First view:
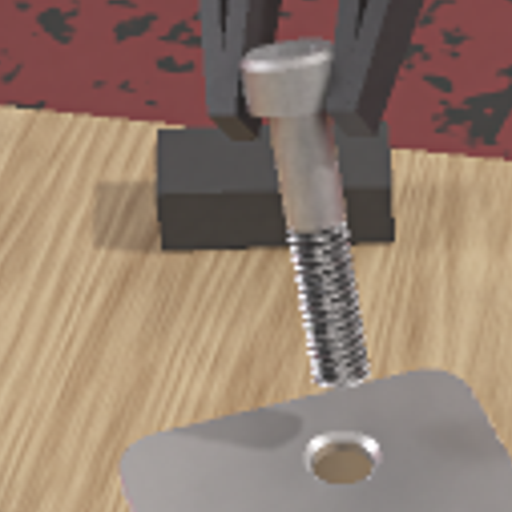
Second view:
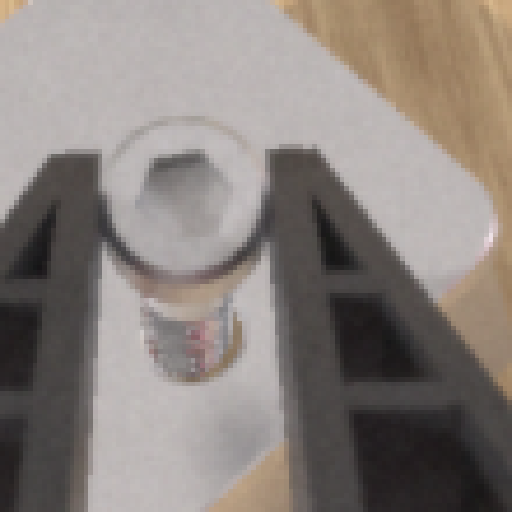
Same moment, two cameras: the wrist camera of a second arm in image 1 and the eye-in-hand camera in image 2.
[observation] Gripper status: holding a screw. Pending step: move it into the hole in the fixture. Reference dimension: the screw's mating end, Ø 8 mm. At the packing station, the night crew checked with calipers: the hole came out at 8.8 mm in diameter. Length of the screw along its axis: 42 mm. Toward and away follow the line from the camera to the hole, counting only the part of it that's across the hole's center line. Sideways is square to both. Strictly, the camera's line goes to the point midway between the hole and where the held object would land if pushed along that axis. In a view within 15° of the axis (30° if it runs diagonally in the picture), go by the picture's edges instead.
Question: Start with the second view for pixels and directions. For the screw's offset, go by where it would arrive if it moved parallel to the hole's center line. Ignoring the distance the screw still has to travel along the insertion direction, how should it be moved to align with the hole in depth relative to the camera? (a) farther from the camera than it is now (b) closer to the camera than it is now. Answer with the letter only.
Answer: a
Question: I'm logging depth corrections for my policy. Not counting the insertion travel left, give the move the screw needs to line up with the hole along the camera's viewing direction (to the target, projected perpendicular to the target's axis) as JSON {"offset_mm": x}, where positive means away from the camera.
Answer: {"offset_mm": 5.3}
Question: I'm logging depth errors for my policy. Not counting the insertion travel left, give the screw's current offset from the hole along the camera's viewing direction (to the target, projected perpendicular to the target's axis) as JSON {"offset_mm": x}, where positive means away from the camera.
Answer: {"offset_mm": -5.3}
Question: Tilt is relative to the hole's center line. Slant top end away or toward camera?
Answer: away
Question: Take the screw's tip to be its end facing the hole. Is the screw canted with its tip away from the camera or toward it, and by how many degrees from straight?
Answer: Tip away from the camera, 19.6°
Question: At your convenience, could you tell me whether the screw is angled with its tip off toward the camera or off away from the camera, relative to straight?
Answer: Away
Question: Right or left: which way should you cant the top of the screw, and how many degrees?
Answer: Left, 5.7 degrees
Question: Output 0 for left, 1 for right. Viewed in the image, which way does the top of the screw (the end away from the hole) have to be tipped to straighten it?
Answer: 0
